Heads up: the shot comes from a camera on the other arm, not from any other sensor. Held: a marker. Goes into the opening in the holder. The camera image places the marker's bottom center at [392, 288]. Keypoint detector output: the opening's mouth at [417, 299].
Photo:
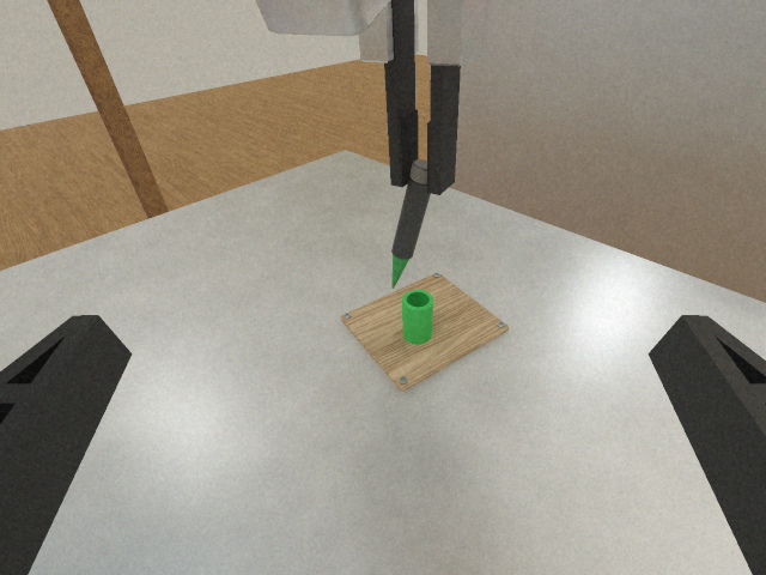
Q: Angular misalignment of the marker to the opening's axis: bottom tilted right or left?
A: left
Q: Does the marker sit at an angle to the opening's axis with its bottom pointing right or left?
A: left
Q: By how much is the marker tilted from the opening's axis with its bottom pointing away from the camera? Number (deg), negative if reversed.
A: 1
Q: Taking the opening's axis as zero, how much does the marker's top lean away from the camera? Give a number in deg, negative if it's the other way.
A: -1
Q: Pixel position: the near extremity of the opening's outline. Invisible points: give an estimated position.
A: [418, 307]
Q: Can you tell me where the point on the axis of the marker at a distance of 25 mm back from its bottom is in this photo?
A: [399, 262]
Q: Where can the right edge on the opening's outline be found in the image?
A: [429, 299]
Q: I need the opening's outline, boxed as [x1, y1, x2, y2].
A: [406, 292, 429, 307]
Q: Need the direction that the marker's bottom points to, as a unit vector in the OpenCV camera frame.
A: [-0.19, 0.75, 0.63]
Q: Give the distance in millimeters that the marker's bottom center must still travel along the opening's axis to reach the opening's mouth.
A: 10 mm
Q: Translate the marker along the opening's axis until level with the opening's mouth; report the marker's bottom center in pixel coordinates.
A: [393, 298]
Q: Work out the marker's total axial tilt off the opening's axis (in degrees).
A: 13
